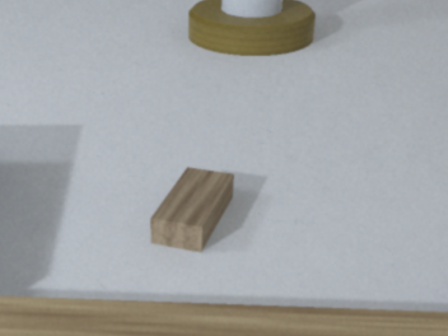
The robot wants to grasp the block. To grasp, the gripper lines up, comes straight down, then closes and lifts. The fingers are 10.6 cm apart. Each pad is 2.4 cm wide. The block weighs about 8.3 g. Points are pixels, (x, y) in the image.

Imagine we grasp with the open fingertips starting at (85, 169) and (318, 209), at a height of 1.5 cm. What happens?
The fingers miss it, and close on air.
